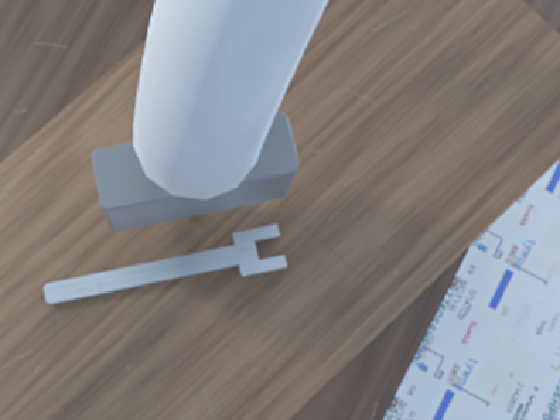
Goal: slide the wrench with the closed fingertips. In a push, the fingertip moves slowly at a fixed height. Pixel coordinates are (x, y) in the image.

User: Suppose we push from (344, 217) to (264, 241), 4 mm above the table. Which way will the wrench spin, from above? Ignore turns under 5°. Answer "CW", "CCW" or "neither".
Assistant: neither

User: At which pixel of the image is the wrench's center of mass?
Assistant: (175, 268)

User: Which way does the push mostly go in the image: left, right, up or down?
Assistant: left
